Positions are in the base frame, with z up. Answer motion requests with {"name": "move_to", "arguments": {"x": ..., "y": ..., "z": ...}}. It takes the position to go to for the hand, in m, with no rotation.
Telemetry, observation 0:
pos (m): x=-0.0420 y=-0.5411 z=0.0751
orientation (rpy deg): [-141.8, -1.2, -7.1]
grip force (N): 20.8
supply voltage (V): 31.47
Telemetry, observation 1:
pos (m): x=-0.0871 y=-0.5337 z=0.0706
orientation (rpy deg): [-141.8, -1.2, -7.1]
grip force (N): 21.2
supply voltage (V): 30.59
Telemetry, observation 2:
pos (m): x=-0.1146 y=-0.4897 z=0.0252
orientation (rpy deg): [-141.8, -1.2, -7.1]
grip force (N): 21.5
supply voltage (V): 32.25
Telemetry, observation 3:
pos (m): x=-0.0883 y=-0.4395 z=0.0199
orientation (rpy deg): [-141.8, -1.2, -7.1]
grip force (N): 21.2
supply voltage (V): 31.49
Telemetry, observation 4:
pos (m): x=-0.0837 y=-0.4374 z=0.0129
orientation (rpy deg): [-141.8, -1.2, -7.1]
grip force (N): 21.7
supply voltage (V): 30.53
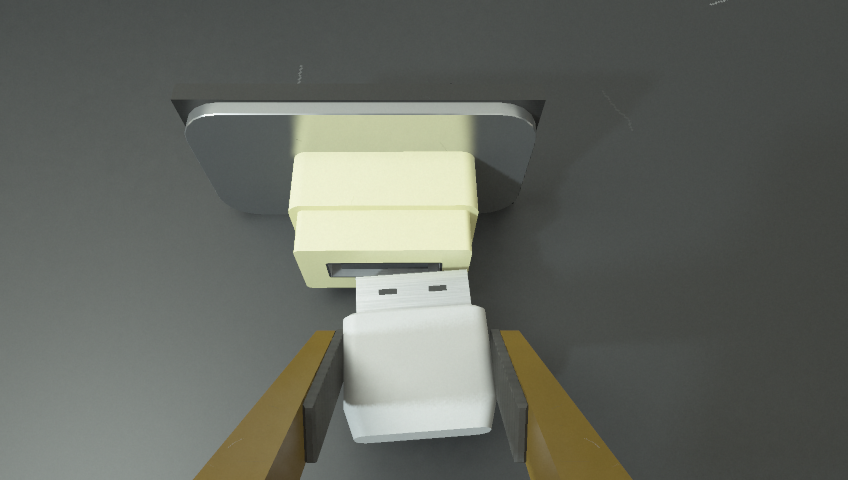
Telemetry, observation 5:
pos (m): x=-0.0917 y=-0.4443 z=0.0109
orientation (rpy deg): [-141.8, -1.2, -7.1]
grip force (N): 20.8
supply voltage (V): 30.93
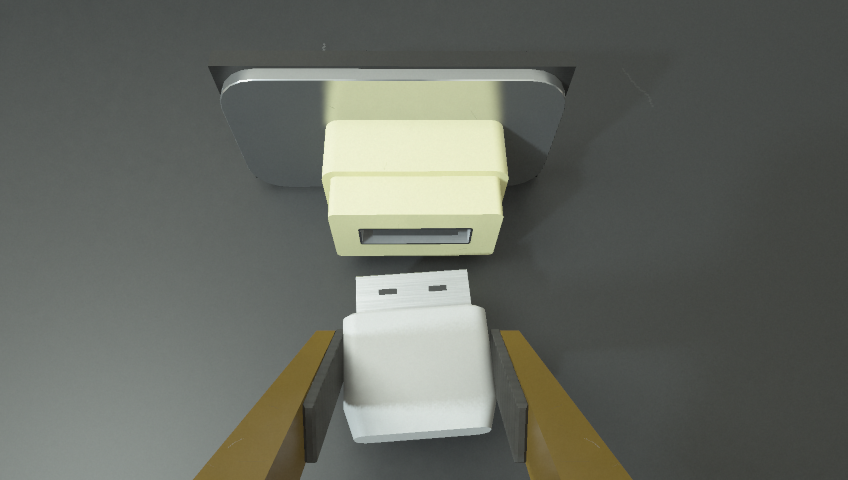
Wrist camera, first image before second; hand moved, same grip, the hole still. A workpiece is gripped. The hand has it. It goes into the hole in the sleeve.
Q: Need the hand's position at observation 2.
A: x=-0.1146 y=-0.4897 z=0.0252
